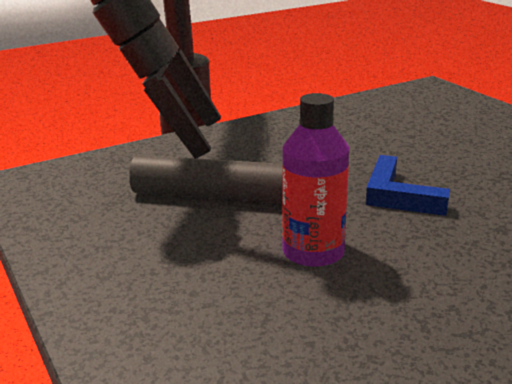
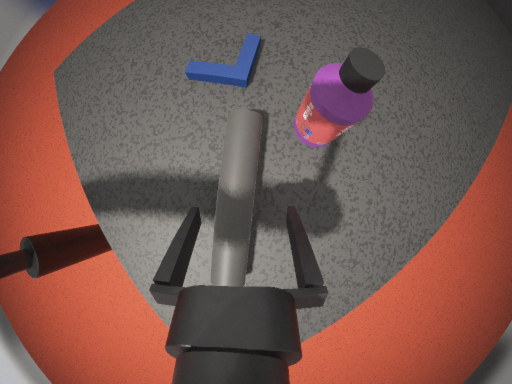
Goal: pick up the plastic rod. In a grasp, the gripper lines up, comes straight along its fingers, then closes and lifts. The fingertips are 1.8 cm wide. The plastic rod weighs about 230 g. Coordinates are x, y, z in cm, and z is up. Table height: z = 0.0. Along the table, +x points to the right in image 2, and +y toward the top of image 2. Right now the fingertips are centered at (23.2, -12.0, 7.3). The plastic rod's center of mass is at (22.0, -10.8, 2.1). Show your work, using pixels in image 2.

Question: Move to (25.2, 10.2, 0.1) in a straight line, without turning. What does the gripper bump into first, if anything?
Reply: Path of the gripper's tip: (242, 214) to (262, 51)
Height above the table: 7.3 cm to 0.1 cm
After 12.9 cm, a finger hits the bottle at (310, 96).
Answer: The bottle
